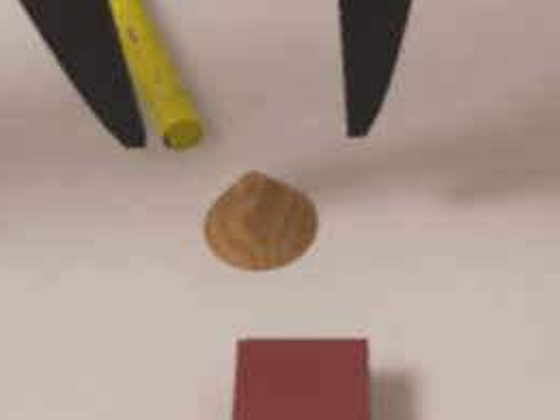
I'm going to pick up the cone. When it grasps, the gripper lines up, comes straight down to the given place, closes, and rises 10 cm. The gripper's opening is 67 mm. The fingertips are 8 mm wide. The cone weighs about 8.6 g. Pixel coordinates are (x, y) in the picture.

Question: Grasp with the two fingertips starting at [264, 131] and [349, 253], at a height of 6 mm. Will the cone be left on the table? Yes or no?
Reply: Yes
